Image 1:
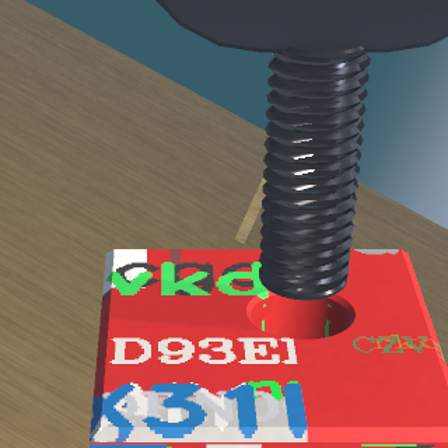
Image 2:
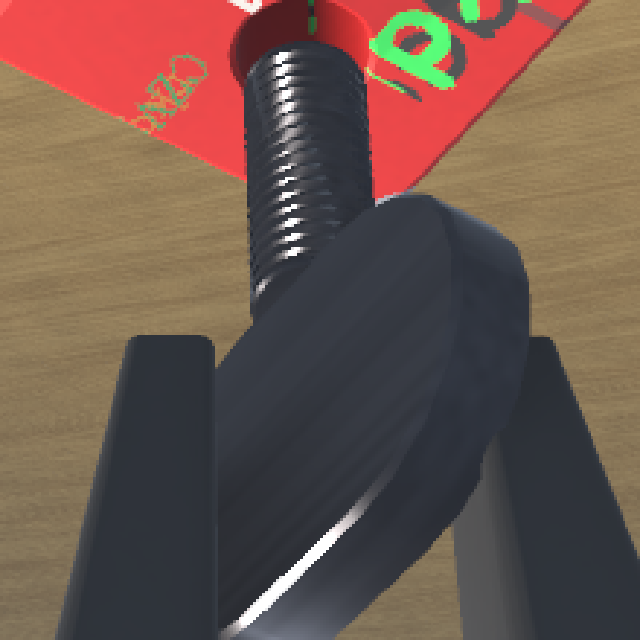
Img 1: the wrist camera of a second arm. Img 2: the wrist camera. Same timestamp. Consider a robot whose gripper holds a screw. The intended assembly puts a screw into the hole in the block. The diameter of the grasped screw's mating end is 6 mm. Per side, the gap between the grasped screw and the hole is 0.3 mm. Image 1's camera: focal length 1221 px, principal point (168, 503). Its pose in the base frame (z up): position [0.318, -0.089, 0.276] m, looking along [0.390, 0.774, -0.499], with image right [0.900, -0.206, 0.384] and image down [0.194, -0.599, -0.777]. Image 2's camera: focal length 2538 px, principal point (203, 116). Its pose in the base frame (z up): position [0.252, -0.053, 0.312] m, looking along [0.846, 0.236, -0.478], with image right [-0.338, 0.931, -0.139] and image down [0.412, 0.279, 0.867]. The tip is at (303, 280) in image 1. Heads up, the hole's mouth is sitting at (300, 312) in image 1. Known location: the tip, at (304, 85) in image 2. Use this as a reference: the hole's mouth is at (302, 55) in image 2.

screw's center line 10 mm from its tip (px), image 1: (314, 131)
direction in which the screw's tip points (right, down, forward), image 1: [0.00, 0.79, 0.61]
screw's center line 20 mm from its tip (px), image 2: (321, 382)
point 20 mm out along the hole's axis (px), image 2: (319, 343)
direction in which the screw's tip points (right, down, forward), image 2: [-0.01, -0.64, 0.77]
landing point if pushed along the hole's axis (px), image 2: (302, 55)
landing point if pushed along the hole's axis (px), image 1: (300, 312)
